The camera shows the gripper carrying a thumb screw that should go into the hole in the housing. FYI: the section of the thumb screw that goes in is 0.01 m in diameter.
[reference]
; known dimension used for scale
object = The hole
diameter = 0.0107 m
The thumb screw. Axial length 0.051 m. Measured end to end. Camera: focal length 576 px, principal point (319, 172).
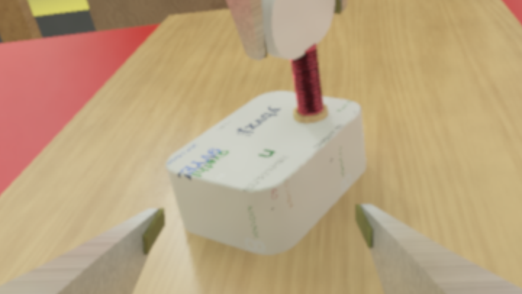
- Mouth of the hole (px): (310, 109)
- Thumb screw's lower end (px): (310, 109)
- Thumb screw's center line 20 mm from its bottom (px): (304, 60)
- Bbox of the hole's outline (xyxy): [295, 103, 324, 115]
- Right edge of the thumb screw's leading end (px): (323, 107)
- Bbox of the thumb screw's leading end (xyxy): [298, 102, 323, 116]
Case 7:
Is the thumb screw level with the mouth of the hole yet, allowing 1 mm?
Yes
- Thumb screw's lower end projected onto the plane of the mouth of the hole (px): (311, 110)
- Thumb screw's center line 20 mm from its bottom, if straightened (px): (303, 58)
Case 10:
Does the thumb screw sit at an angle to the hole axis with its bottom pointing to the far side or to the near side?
Far side
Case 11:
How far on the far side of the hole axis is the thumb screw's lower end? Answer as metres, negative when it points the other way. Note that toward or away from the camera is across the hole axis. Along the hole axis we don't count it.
-0.0014
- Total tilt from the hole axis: 5 degrees
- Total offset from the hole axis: 0.0014 m
